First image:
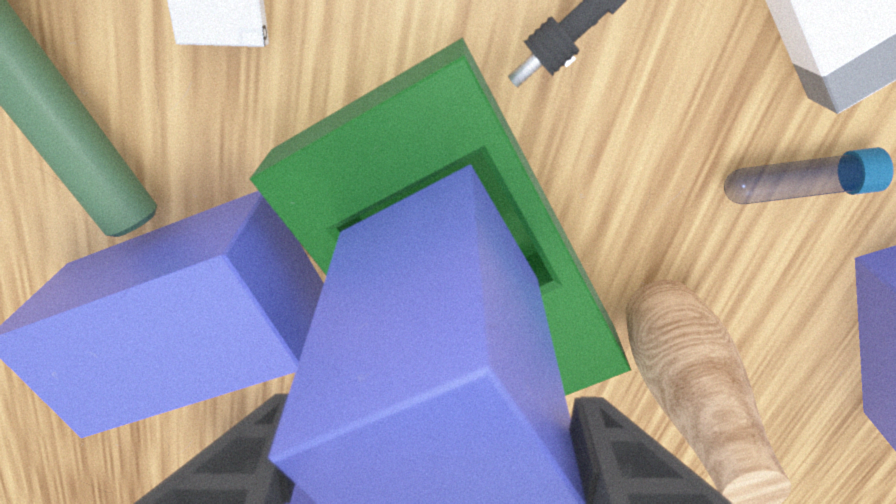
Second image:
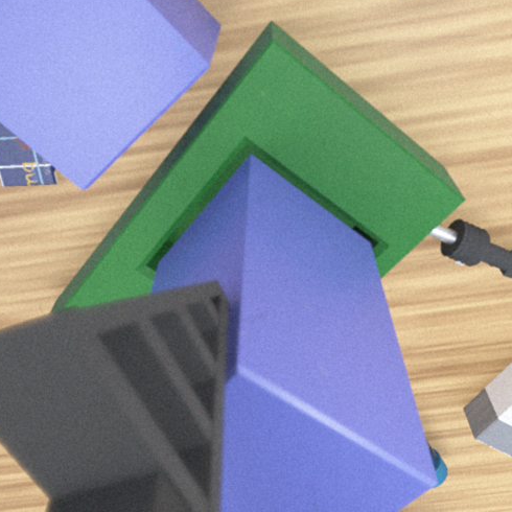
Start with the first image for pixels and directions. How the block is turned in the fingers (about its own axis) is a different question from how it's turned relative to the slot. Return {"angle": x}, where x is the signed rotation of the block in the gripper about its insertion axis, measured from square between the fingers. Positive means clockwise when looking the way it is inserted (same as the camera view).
{"angle": -30}
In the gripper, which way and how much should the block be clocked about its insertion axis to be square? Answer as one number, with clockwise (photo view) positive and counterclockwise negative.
30°
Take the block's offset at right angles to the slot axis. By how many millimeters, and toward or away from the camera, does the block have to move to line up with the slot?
1.5 mm away from the camera.
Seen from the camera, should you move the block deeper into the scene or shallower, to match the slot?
Deeper
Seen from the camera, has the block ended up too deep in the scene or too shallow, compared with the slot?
Too shallow
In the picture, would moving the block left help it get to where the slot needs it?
No
